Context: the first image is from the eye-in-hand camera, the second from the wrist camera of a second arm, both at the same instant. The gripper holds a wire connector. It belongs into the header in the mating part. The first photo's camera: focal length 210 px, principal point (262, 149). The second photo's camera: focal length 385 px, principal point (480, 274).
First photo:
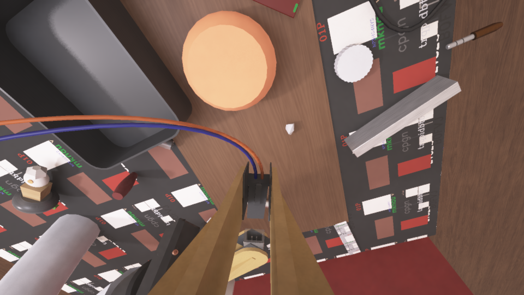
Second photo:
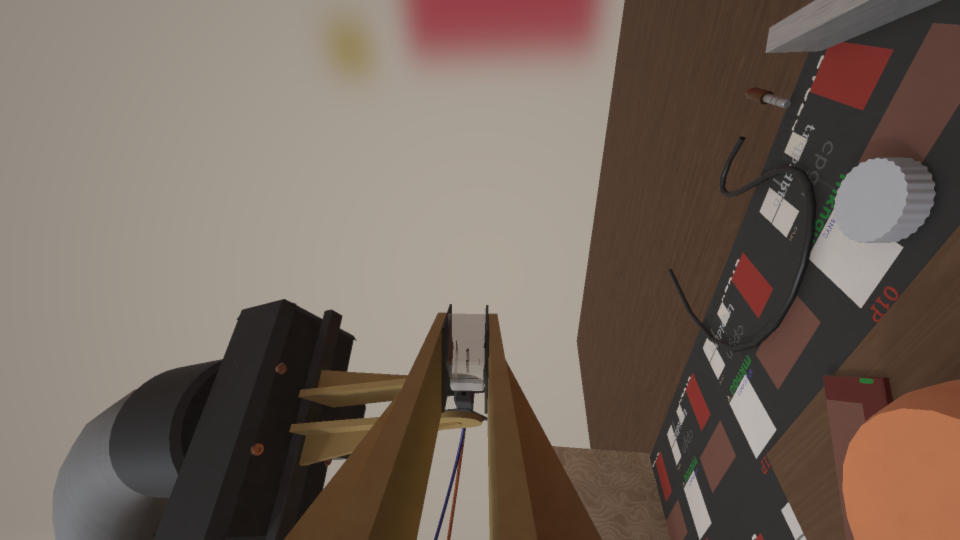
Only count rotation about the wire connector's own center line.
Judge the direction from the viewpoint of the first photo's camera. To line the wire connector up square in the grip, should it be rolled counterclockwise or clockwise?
clockwise
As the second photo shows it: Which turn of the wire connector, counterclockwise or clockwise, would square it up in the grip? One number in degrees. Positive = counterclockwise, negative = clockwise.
3.3
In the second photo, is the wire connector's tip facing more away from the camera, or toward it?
toward
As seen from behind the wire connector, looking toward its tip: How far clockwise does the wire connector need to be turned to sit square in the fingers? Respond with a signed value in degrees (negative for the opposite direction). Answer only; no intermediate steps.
3.3
